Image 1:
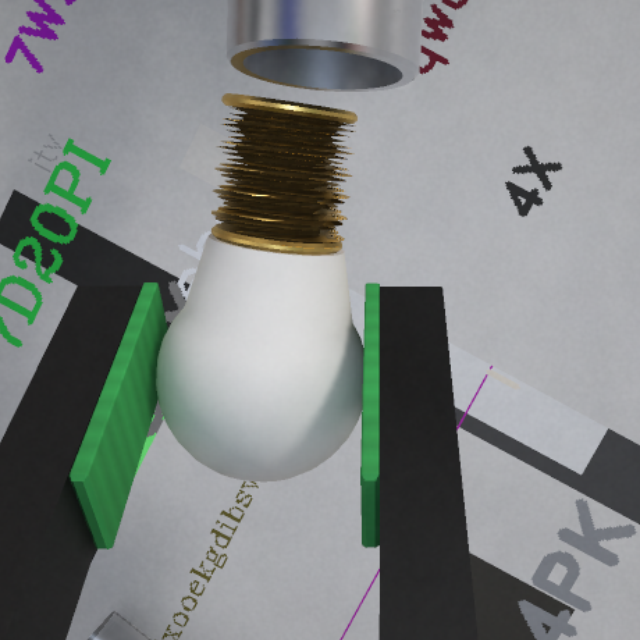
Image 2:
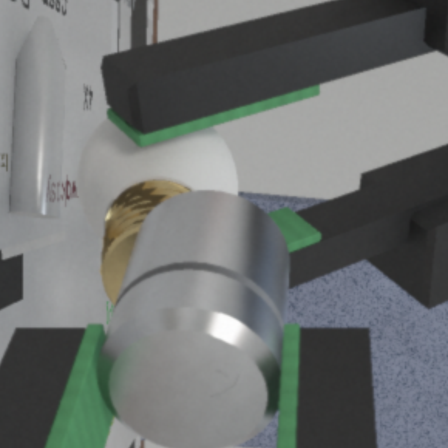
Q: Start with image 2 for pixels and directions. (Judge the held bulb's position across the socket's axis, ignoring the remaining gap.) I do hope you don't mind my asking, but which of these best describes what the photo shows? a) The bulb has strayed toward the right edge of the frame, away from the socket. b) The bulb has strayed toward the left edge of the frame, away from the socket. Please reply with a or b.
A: b
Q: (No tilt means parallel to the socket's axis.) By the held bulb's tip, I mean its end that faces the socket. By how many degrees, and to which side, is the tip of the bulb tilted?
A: 7° to the right
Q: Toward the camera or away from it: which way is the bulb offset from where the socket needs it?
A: Away
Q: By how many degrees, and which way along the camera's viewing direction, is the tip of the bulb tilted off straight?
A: 7° toward the camera
